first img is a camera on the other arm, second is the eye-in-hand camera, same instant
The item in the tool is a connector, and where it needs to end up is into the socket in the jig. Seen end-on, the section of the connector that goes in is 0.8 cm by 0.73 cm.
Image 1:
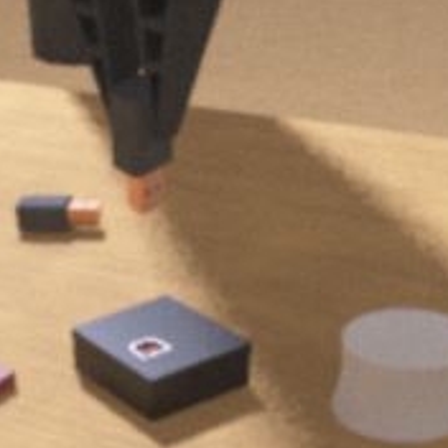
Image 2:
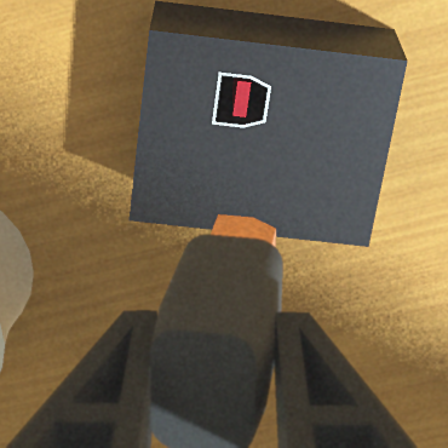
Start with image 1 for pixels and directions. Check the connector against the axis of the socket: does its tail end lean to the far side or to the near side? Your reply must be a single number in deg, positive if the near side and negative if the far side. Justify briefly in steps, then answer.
If it were straight, the connector would be seen about 70° from end-on
It's seen about 58° from end-on
Its tail end leans 70 - 58 = 12° to the near side, so its tip points to the far side
Answer: 12
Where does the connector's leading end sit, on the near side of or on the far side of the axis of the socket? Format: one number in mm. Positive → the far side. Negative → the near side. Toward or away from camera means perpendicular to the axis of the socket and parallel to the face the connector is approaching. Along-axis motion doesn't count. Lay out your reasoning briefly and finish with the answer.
Image 1: tip at [144, 204], socket at [148, 347]
Image 2: tip at [246, 245], socket at [241, 101]
Let g be the gap along the axis, d the offset away from image 1's camera, and s the offset to the right in image 1
s ≈ -0.1 mm
In image 1 it looks 36.9 mm out along the axis: 0.89 g + 0.45 d = 36.9
In image 2 it looks 0.1 mm across the axis (right is positive): 0.73 d - 0.68 s = 0.1
Solving: g = 41.4 mm, d = 0.0 mm
Answer: 0.0
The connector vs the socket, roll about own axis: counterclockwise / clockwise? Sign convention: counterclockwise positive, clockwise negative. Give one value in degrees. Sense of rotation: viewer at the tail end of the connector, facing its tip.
7
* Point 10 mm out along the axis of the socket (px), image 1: [147, 315]
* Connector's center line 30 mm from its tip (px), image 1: [140, 94]
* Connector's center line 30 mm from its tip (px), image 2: [205, 382]
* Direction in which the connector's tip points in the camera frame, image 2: [0.15, -0.21, 0.97]
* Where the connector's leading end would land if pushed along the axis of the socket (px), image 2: [242, 101]
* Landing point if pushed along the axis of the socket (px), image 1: [148, 347]
